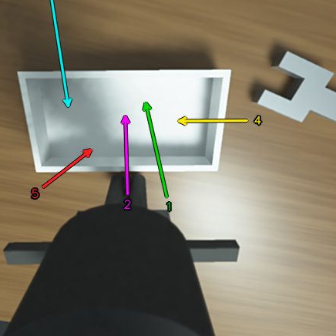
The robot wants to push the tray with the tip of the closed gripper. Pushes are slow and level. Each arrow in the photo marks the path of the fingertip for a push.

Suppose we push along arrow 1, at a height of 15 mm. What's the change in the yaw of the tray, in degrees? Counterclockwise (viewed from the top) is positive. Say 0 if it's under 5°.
25
